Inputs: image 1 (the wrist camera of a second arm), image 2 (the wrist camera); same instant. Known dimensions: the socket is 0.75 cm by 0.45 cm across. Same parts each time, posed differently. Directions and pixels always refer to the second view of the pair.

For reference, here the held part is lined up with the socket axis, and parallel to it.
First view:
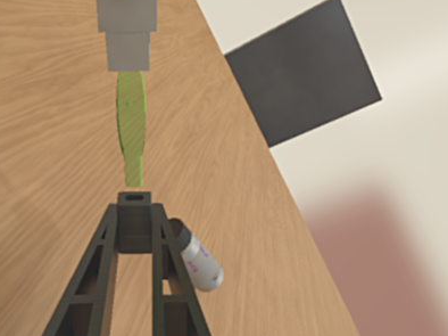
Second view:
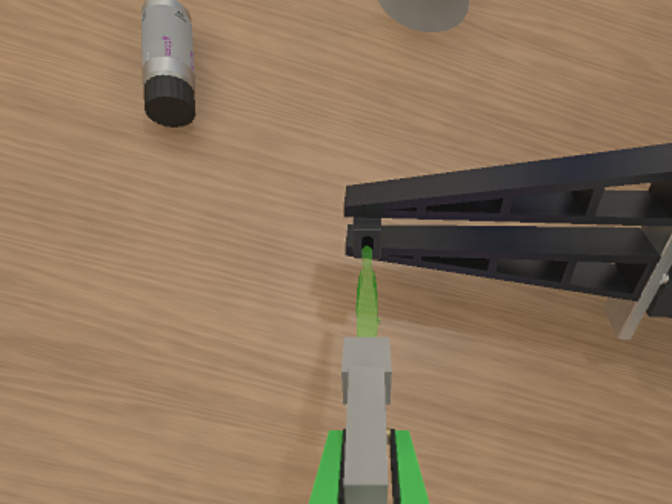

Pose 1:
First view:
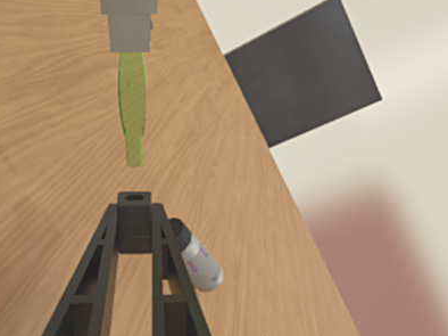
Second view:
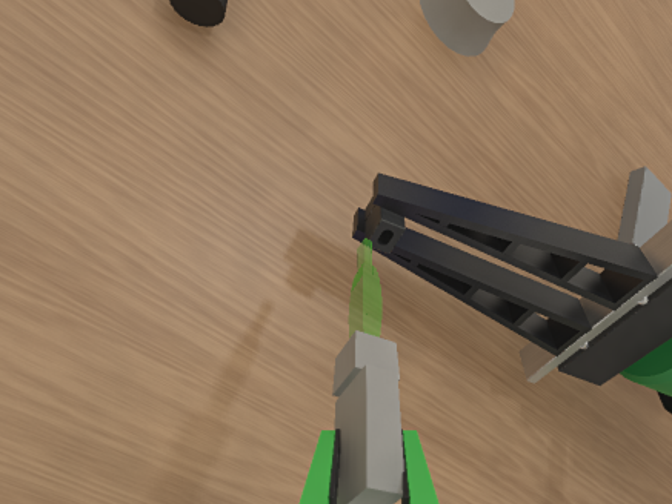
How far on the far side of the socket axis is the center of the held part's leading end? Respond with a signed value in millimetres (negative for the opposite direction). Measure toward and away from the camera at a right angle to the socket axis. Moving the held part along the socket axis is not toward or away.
-4.3
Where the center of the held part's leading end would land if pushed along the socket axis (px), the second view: (364,228)

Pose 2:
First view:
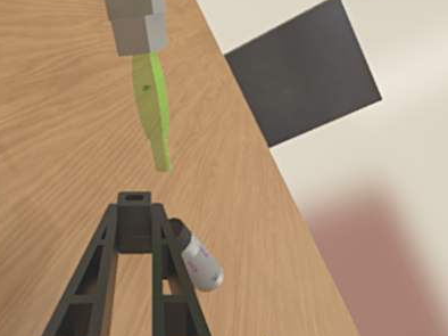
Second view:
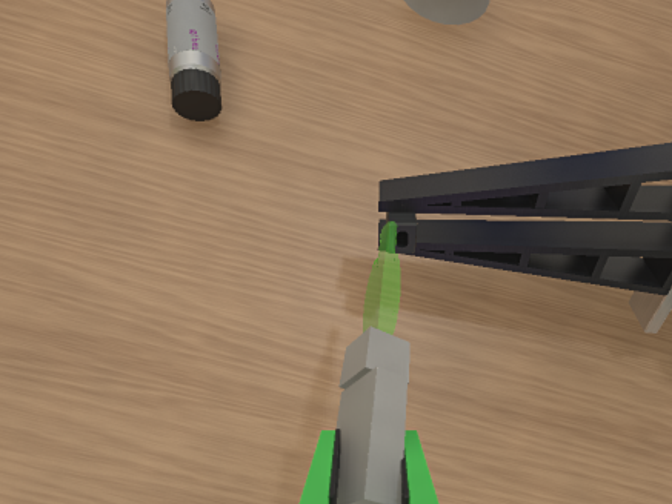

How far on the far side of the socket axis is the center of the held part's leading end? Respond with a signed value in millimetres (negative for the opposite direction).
-12.0
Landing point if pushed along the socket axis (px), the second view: (388,212)

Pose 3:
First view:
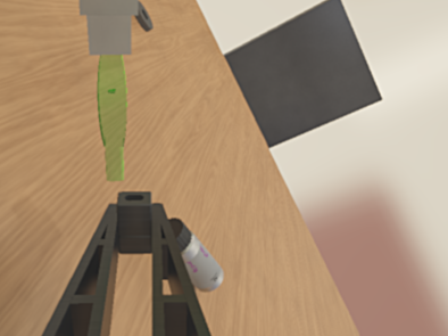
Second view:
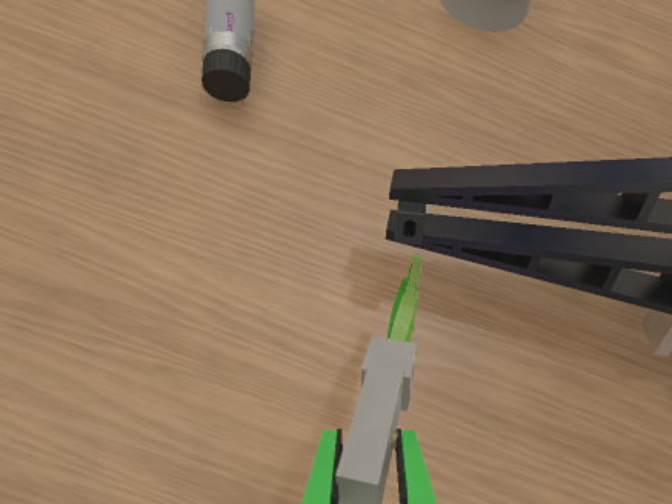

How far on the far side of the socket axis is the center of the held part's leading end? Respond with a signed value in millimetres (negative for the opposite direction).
6.9
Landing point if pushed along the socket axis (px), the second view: (417,245)

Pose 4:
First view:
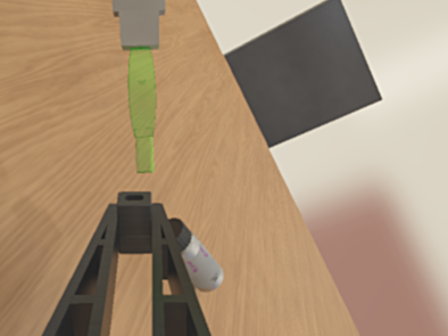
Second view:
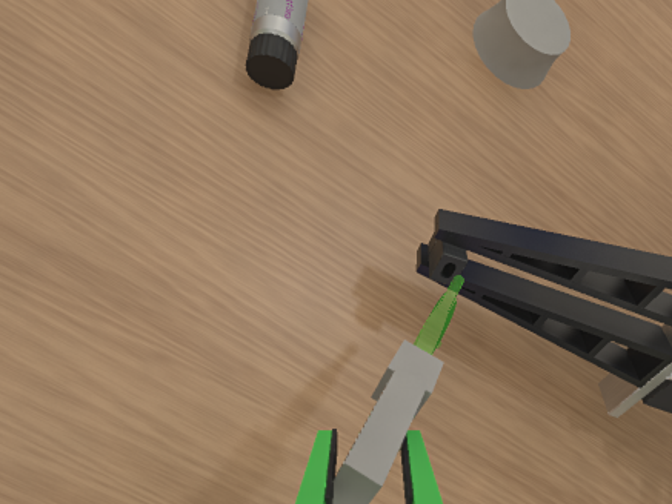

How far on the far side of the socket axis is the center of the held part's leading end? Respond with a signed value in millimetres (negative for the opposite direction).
-3.5
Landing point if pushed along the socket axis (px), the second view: (455,262)
